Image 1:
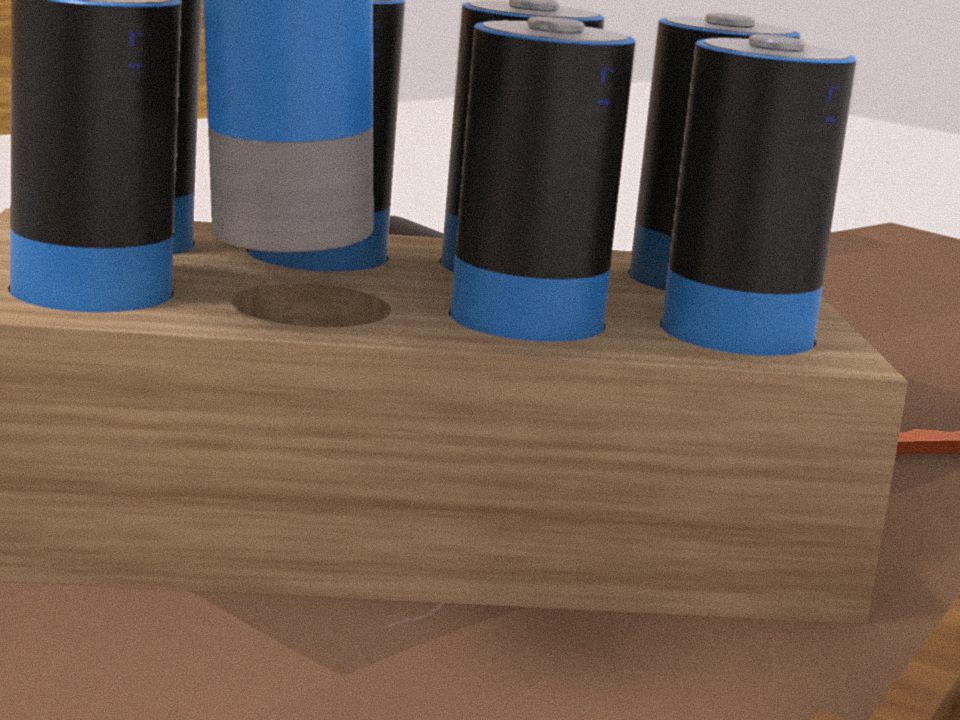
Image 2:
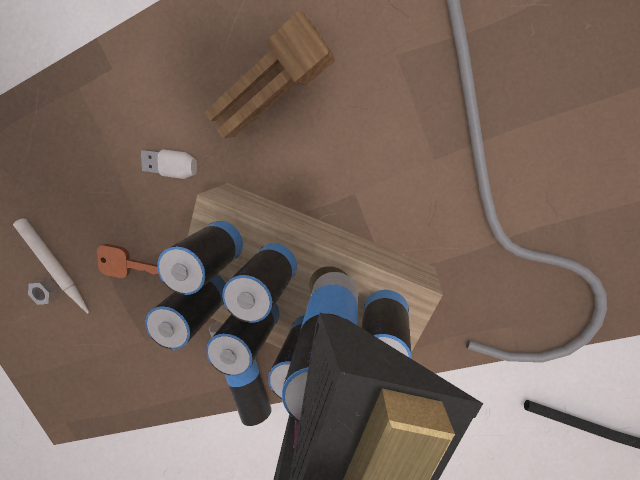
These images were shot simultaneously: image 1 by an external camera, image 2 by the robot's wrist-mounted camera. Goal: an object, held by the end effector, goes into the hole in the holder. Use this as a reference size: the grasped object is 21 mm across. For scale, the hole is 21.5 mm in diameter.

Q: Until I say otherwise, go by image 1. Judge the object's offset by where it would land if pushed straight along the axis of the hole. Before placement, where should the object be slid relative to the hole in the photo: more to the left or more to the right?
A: It should be slid more to the right.
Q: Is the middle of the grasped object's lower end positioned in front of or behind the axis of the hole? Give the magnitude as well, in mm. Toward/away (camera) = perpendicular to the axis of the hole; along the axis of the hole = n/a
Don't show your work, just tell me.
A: 3 mm in front
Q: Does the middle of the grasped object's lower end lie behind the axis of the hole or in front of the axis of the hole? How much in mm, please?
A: 3 mm in front
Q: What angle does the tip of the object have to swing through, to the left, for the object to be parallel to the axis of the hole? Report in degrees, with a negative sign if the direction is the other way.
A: 4
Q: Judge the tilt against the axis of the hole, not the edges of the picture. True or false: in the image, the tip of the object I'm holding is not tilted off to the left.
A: True
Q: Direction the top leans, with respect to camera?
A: Toward the camera.
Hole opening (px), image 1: (311, 304)
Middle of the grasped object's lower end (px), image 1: (292, 231)
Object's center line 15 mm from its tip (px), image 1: (290, 118)
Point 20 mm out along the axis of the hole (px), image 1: (320, 157)
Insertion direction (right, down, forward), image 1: [-0.09, 0.95, 0.29]
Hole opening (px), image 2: (330, 286)
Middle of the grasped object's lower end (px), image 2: (335, 292)
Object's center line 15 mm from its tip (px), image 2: (332, 307)
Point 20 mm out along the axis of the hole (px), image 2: (323, 305)
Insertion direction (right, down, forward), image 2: [0.19, -0.31, 0.93]
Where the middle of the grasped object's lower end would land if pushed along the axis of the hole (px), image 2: (338, 283)
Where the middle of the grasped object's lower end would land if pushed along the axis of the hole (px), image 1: (288, 309)
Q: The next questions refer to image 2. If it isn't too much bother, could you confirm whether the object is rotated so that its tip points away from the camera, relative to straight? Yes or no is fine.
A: Yes
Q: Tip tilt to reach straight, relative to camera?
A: 2° toward the camera.
